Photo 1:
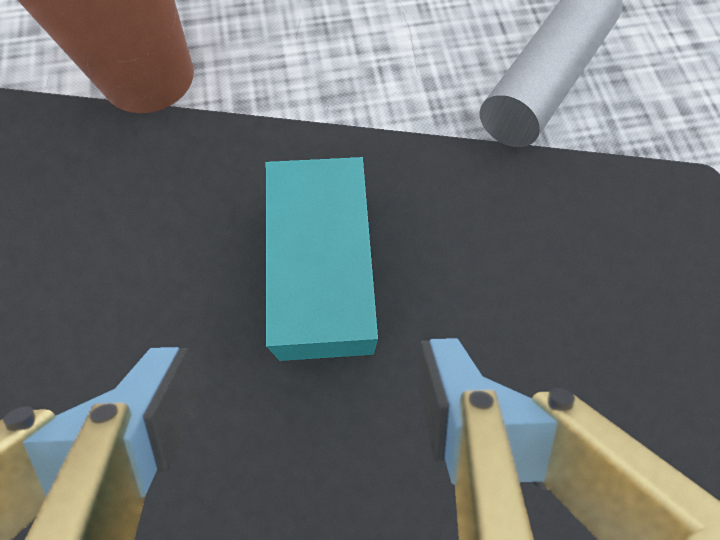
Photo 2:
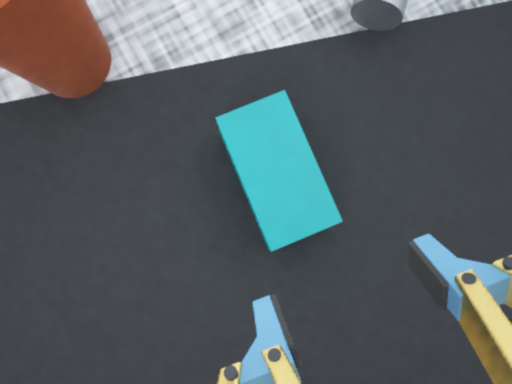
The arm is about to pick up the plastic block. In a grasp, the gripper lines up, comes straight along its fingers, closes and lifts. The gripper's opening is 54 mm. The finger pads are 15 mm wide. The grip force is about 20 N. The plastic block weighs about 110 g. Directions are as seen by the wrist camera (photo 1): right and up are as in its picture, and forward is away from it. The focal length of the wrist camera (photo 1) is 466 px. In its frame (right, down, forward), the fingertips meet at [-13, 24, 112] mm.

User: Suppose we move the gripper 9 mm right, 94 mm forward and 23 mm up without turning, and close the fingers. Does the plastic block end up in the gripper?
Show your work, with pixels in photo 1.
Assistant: Open fingertips: [290, 272] and [413, 269]
Their height above the table: 17 mm
Way in: a finger hits the plastic block at [266, 327].
Answer: No.
